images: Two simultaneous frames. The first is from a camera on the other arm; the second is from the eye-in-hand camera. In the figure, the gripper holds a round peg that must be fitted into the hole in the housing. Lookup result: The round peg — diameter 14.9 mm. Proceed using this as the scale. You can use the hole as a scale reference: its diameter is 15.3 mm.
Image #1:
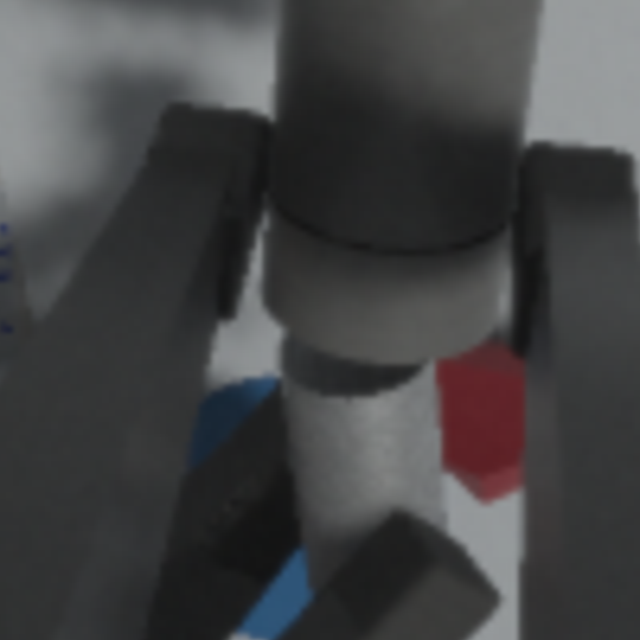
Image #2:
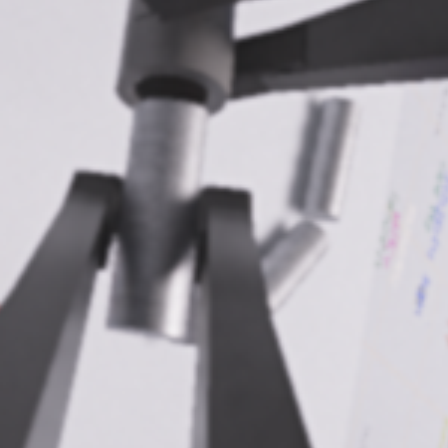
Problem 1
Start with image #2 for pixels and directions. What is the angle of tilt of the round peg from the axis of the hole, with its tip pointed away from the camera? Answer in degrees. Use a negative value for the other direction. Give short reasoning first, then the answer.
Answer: If it were straight, the round peg would be seen about 62° from end-on
It's seen about 72° from end-on
Its rear end leans 72 - 62 = 10° farther from the camera, so its tip points closer to the camera
Answer: -10
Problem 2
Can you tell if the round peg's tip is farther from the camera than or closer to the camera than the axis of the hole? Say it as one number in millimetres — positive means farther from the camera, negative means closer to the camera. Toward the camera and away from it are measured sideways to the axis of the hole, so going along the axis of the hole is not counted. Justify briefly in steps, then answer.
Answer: Image #2: tip at (170, 113), hole at (170, 95)
Image #1: tip at (355, 348), hole at (380, 295)
Let g be the gap along the axis, d the offset away from image #2's camera, and s the offset to the right in image #2
s ≈ 0.4 mm
In image #2 it looks 3.4 mm out along the axis: 0.87 g + 0.49 d = 3.4
In image #1 it looks -1.9 mm across the axis (right is positive): 0.86 d + 0.5 s = -1.9
Solving: g = 5.3 mm, d = -2.4 mm
Answer: -2.4
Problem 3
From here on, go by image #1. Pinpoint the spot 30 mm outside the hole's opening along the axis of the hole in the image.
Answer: (355, 541)
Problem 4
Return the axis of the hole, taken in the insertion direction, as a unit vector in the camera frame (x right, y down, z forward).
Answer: [0.04, -0.87, -0.49]
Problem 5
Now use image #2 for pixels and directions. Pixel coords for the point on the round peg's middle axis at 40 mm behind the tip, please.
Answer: (145, 316)
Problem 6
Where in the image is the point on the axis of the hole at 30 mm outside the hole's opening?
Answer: (152, 234)
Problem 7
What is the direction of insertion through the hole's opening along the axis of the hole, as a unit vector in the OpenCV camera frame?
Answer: [0.15, -0.92, 0.37]
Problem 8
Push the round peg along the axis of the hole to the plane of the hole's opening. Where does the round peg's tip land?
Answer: (173, 89)
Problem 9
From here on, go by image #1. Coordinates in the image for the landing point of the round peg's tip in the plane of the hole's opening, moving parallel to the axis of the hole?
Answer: (359, 302)
